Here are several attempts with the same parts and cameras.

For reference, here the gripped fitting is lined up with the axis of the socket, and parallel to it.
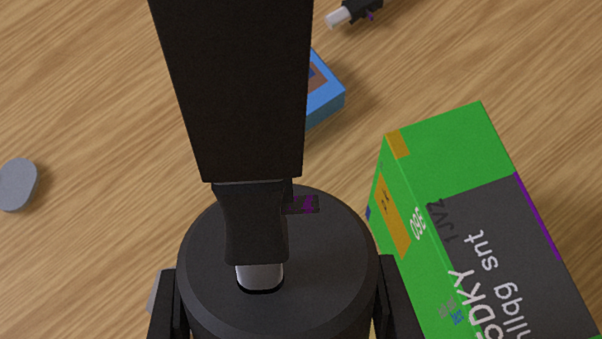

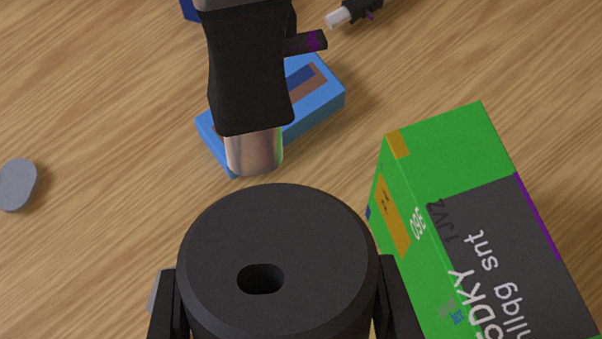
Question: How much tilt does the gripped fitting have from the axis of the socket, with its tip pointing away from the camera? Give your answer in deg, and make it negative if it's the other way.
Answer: 0
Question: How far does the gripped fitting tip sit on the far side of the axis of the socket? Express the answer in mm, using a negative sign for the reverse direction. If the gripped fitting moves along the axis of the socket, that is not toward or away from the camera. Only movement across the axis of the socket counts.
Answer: 2.0

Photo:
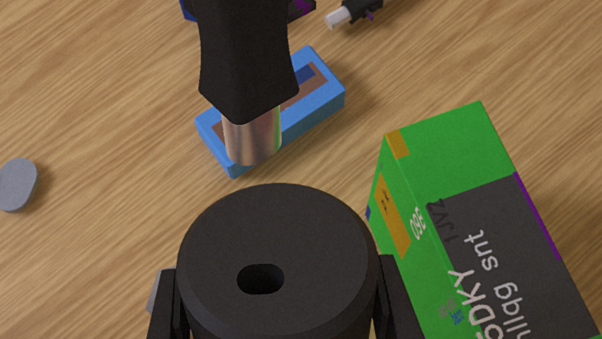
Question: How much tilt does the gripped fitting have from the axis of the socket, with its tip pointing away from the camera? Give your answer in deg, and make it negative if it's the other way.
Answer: 0
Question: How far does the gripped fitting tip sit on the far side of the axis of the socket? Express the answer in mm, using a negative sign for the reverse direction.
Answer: 1.4

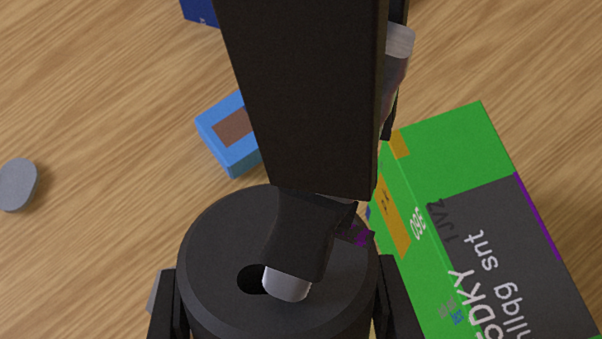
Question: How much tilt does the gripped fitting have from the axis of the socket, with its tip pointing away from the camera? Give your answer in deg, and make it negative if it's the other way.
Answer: 1
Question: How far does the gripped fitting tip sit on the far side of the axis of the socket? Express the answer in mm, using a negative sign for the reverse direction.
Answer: -3.6

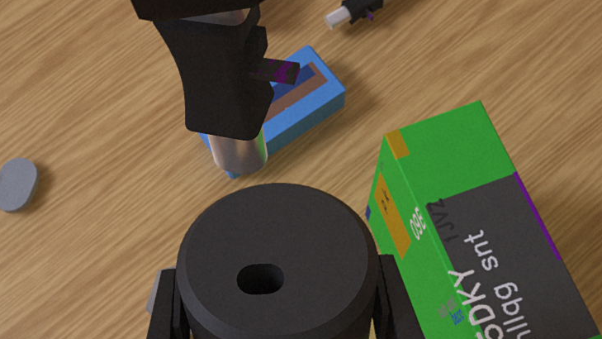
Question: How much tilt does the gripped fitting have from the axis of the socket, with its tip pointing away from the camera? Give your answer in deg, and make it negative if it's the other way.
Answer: 4
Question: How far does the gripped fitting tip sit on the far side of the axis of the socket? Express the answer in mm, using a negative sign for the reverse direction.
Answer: 4.3

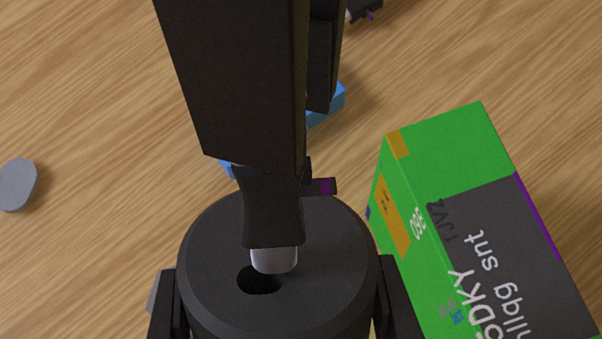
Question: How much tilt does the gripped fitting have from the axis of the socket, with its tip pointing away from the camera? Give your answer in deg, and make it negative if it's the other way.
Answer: 0
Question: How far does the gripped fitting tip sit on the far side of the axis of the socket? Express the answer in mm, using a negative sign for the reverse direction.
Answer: 2.2

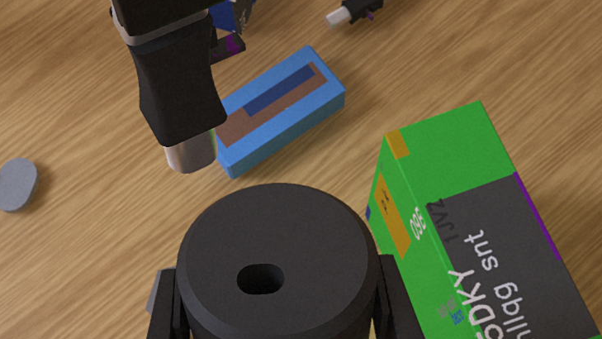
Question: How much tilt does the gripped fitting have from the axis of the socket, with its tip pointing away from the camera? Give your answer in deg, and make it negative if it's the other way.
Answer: 7
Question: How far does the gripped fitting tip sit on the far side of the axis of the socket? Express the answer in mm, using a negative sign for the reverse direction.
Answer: 9.1

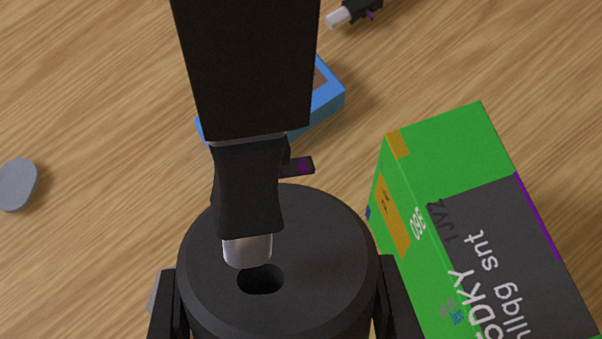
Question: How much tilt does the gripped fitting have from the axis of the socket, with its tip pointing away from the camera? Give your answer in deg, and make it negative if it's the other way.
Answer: -2
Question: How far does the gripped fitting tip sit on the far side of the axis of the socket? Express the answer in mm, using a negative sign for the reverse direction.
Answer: 0.0
